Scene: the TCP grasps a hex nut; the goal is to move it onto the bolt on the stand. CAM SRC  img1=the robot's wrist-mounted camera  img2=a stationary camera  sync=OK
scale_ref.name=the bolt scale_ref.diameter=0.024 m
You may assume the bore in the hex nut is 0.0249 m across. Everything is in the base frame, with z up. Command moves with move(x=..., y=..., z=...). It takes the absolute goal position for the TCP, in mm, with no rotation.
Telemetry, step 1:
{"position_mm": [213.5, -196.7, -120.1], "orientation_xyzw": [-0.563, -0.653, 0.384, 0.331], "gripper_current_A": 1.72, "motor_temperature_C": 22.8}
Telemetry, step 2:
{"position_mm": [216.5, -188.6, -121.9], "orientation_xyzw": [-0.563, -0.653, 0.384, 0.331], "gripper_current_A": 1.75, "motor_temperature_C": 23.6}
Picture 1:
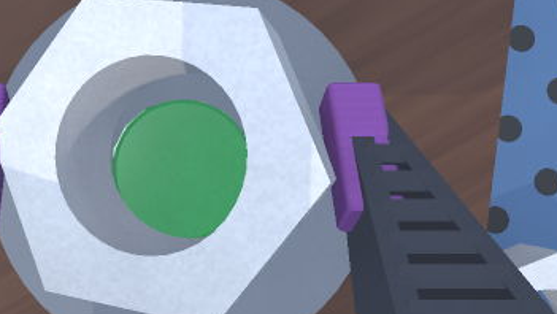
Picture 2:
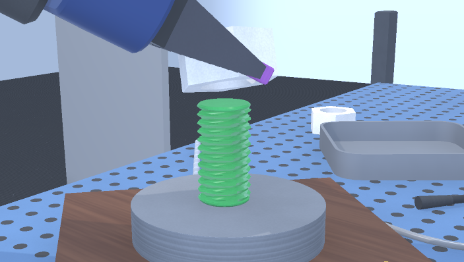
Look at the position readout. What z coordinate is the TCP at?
-121.9 mm
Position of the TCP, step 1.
[213.5, -196.7, -120.1]
